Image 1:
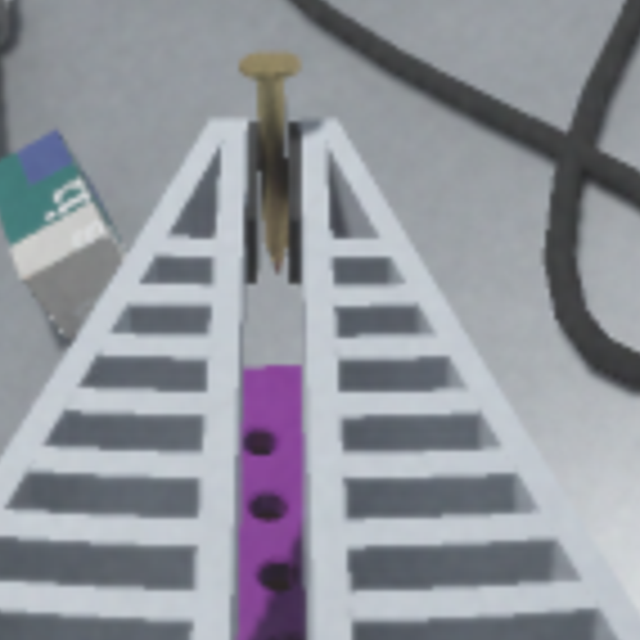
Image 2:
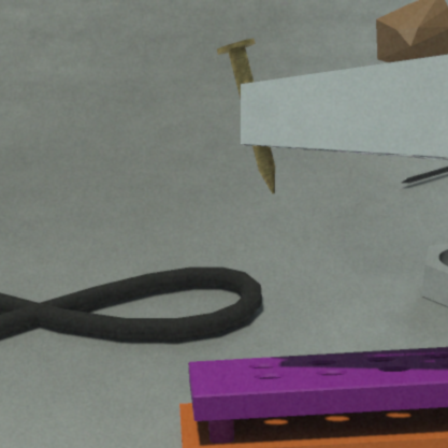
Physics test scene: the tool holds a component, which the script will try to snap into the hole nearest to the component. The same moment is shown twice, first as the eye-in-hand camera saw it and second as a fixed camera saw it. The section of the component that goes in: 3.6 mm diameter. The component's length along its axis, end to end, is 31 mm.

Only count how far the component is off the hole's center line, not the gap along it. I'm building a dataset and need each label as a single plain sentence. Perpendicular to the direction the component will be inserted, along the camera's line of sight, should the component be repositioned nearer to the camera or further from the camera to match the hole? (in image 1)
It should be repositioned further from the camera.
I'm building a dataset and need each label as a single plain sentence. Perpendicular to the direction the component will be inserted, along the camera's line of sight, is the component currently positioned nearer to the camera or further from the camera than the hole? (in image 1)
It is positioned nearer to the camera.
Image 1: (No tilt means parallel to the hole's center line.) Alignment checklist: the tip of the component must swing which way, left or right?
left
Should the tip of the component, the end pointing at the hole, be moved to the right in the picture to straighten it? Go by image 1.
No
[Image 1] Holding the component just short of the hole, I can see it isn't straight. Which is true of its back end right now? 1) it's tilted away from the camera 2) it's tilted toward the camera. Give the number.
1
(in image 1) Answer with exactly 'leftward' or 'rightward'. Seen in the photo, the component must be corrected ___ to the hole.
leftward
